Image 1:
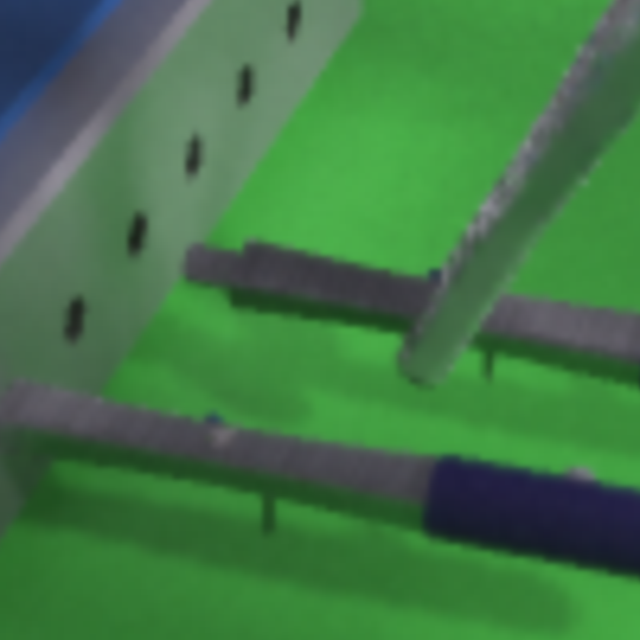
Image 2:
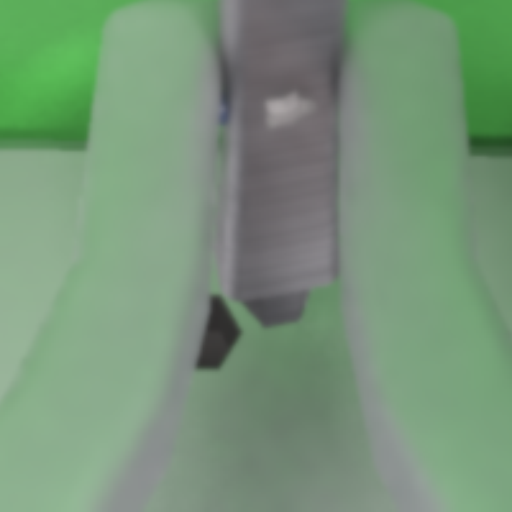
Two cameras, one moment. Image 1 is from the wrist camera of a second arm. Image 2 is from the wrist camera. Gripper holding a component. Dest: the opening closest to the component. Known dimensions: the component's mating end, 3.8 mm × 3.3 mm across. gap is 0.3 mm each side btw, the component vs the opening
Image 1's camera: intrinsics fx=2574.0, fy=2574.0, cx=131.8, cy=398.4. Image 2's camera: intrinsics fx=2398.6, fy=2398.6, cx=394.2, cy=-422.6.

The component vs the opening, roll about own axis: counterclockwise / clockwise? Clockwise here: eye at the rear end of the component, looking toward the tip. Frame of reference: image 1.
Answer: counterclockwise

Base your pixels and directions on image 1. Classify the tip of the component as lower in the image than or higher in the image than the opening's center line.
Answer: lower

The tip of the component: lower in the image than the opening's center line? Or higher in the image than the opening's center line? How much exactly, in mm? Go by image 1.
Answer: lower, 2 mm

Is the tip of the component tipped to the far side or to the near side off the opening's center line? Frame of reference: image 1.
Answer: near side

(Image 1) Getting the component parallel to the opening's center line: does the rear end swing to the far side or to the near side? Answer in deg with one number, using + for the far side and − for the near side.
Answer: -2

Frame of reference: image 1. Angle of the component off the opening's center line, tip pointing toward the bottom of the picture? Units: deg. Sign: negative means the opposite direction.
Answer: -2

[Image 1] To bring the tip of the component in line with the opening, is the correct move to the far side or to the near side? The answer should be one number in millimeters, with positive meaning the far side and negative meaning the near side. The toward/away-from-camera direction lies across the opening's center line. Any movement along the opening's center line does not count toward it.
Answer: 4

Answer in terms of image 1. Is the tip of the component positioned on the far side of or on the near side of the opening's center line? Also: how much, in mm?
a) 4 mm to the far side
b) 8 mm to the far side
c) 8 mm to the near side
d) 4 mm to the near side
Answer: d
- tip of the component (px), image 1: x=188, y=262
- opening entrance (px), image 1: x=137, y=234
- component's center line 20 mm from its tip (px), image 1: x=408, y=305
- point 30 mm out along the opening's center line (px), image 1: x=460, y=286
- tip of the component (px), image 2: x=276, y=297
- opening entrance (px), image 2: x=198, y=331
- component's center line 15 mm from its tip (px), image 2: x=278, y=161
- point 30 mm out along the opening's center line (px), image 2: x=194, y=77
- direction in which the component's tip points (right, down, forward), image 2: [-0.05, 0.66, 0.75]
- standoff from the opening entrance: 7 mm
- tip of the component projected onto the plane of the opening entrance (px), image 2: x=273, y=343
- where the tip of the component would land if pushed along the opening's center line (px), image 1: x=120, y=251
